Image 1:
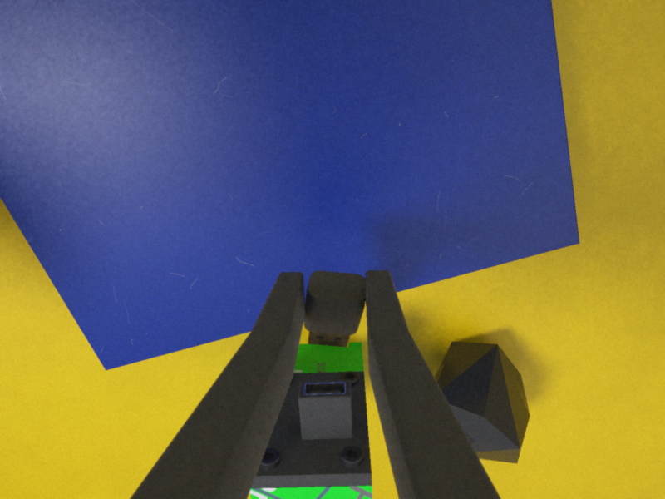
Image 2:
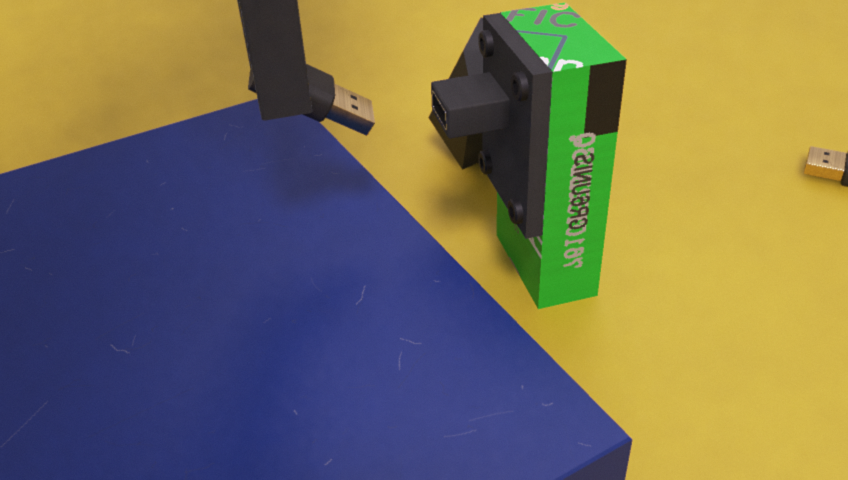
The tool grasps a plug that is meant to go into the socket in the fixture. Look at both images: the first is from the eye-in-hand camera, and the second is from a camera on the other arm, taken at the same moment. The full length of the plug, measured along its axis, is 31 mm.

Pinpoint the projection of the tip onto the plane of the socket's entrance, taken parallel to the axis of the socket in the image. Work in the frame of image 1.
[330, 388]

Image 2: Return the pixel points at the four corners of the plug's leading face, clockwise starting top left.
[372, 100], [375, 122], [367, 136], [364, 114]

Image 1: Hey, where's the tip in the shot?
[327, 338]

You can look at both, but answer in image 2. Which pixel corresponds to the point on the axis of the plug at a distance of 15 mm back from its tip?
[317, 94]

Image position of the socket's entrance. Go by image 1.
[325, 388]

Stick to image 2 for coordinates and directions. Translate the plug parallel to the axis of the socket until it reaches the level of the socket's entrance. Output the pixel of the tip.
[437, 106]

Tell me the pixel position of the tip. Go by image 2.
[369, 118]

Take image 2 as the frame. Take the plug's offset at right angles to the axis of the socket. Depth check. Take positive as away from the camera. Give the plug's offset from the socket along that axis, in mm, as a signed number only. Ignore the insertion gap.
+1

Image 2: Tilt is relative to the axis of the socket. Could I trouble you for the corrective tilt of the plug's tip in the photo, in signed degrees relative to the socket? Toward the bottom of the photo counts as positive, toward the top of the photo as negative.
-32.2°

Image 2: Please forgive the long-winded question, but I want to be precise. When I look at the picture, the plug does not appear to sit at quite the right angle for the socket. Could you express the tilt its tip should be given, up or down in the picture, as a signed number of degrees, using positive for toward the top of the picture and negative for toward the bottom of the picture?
+32.2°

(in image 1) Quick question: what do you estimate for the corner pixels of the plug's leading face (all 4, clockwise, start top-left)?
[308, 330], [348, 333], [347, 347], [307, 344]

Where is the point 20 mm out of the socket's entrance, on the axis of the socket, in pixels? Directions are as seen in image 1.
[321, 333]

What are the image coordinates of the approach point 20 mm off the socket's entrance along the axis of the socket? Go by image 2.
[364, 122]

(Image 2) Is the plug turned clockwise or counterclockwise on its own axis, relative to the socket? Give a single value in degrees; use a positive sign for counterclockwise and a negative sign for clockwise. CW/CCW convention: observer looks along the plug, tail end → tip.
-1.6

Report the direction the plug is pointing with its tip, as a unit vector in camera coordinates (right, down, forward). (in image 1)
[-0.10, 0.55, 0.83]

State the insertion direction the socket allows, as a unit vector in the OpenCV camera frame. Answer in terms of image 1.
[0.04, 0.92, 0.39]

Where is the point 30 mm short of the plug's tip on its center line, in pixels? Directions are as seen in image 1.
[337, 288]

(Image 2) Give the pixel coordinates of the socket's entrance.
[439, 109]

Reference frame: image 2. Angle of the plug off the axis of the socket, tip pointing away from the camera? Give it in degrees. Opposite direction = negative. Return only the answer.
+10.9

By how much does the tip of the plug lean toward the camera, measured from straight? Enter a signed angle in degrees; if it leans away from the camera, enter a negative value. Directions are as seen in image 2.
-10.9°

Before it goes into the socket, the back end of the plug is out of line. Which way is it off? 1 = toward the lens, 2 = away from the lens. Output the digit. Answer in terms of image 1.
1

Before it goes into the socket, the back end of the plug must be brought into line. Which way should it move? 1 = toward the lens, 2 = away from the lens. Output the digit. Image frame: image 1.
2
